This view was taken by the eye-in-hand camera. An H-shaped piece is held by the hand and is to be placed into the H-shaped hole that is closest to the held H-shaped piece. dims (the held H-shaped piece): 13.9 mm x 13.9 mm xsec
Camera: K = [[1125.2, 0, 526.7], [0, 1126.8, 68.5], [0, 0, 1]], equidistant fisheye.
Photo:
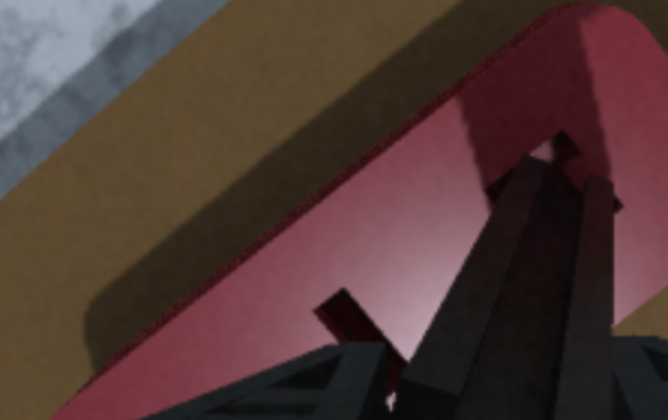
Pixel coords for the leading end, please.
[554, 211]
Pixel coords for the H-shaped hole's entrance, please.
[554, 199]
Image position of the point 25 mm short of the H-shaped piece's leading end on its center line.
[544, 250]
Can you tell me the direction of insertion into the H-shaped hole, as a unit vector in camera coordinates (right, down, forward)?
[-0.04, -0.07, 1.00]
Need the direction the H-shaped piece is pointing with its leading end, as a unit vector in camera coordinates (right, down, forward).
[0.08, -0.07, 0.99]
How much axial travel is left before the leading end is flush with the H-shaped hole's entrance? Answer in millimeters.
Can't tell exactly when looking along the axis: about 0 to 14 mm. A look from the side would settle it.
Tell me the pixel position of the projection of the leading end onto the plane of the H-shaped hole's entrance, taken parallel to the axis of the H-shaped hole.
[554, 209]
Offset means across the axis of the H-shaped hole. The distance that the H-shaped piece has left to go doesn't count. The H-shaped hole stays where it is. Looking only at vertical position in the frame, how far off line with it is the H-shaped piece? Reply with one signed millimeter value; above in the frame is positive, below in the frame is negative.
-2 mm
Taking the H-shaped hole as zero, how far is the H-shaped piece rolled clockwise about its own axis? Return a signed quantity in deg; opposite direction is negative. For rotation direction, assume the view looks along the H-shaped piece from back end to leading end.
-35
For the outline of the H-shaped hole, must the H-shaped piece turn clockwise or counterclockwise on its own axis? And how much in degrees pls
35° clockwise
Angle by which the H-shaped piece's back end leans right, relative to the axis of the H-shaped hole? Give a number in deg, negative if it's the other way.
-7
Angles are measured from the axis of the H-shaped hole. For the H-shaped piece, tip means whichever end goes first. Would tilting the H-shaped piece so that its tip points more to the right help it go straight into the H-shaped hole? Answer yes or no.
no
